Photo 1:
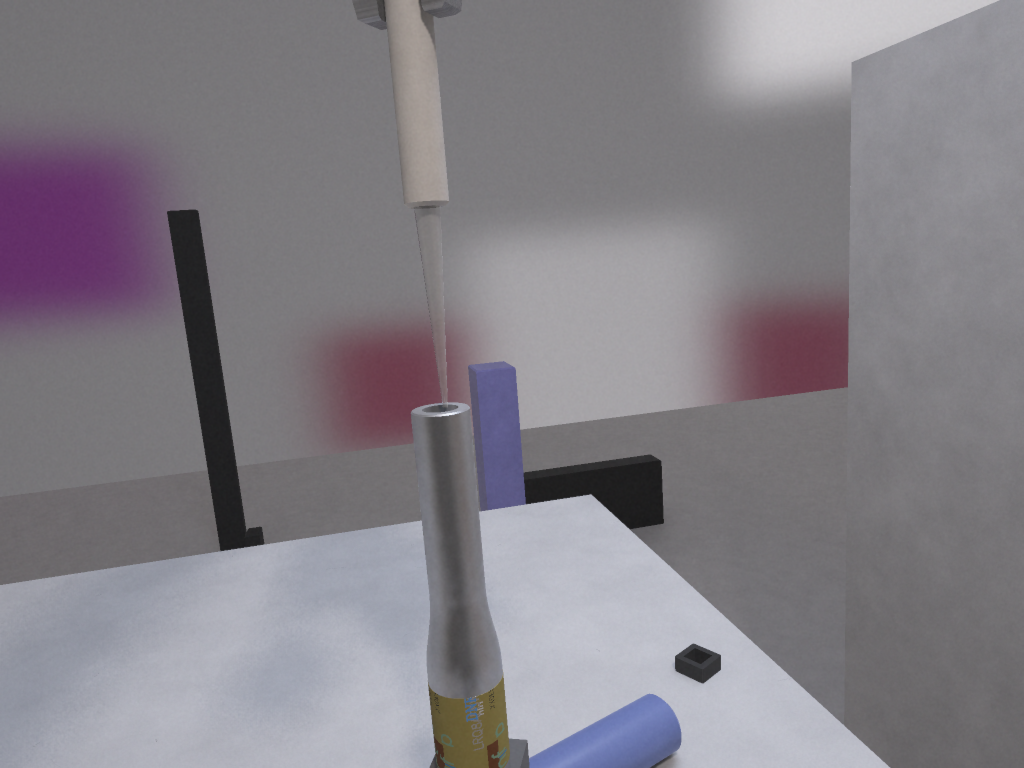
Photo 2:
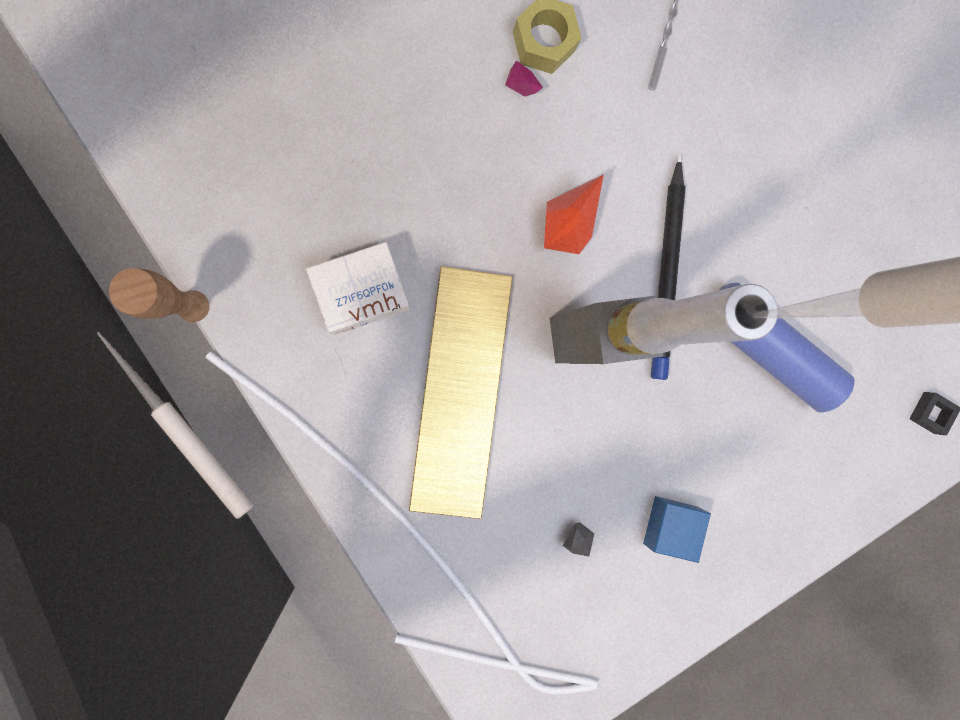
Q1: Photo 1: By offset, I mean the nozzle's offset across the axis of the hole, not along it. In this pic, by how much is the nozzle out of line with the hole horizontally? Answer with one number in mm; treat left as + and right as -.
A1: -1 mm

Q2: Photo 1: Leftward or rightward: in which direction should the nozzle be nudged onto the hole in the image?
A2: Leftward

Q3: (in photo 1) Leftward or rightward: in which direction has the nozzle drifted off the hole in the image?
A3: Rightward
